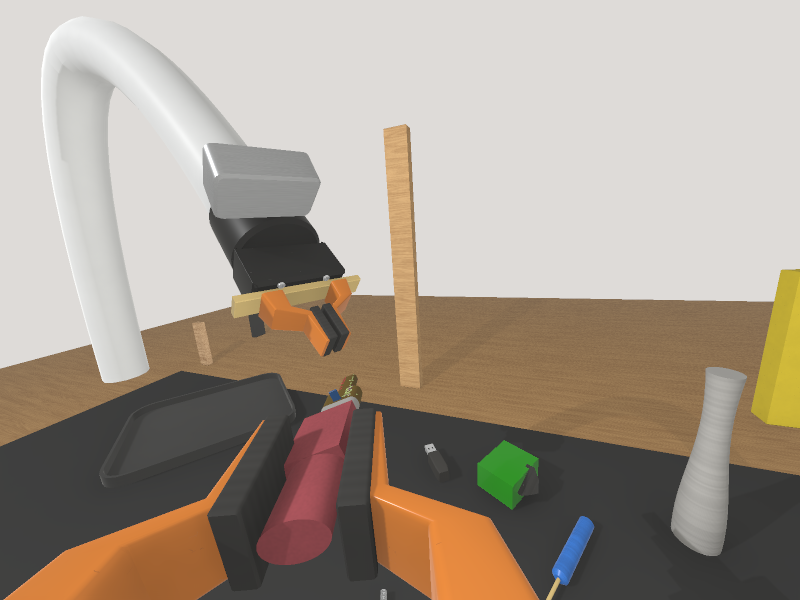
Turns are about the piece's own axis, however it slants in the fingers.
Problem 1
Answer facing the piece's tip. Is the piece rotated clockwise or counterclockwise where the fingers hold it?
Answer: clockwise

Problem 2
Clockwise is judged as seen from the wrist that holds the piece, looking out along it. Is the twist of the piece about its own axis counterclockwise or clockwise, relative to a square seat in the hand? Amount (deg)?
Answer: 20 degrees counterclockwise

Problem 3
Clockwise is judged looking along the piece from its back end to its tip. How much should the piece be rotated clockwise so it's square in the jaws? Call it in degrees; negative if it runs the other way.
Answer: 20

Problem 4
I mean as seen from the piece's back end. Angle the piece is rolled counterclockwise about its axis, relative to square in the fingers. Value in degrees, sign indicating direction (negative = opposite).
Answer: 20
